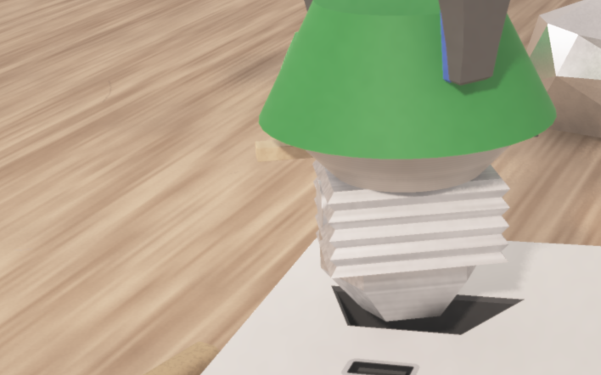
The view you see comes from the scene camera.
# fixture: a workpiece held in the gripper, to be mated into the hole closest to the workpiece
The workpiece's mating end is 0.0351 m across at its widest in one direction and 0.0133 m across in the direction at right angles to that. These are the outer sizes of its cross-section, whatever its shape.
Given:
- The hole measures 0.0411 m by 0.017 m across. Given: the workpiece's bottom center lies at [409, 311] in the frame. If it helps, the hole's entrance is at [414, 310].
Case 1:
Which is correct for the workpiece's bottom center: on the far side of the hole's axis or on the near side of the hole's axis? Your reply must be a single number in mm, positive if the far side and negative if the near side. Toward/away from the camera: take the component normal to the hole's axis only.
-4.8

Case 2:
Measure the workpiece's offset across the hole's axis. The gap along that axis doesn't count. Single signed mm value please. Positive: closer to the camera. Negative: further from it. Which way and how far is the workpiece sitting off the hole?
4.8

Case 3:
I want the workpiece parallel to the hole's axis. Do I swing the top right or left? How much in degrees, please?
Left, 2°

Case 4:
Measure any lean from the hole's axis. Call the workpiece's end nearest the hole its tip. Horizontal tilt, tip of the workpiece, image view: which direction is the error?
Left

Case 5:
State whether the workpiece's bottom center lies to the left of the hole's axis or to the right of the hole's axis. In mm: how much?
Left, 1.1 mm

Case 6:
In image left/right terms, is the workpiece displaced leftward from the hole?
Yes

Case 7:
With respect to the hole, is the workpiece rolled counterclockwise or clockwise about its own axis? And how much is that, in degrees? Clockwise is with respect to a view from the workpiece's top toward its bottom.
Counterclockwise, 26°

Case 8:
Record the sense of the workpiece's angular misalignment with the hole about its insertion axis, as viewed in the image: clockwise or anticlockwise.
anticlockwise

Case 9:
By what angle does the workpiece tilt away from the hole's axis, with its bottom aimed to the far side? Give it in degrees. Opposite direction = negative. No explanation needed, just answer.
0

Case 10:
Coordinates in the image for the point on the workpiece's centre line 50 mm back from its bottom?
[406, 78]

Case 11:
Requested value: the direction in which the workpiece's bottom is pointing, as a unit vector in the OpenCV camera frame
[0.03, 0.92, 0.40]

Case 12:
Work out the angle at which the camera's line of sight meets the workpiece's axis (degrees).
64°

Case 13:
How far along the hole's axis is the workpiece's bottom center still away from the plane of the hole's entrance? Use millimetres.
2.3 mm

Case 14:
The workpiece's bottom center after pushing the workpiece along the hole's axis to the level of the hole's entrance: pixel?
[410, 320]
